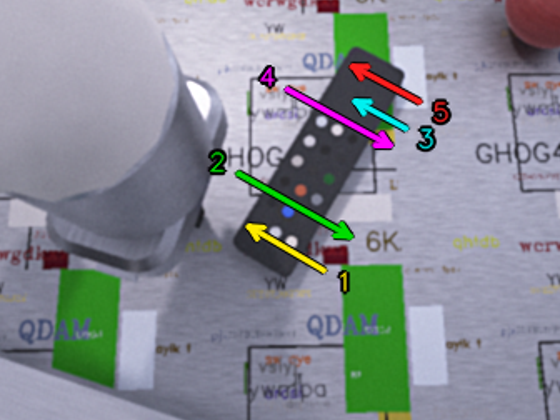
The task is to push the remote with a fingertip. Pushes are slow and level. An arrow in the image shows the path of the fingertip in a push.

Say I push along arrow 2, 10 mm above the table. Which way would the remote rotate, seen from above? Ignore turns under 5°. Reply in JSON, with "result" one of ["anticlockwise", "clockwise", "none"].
{"result": "anticlockwise"}
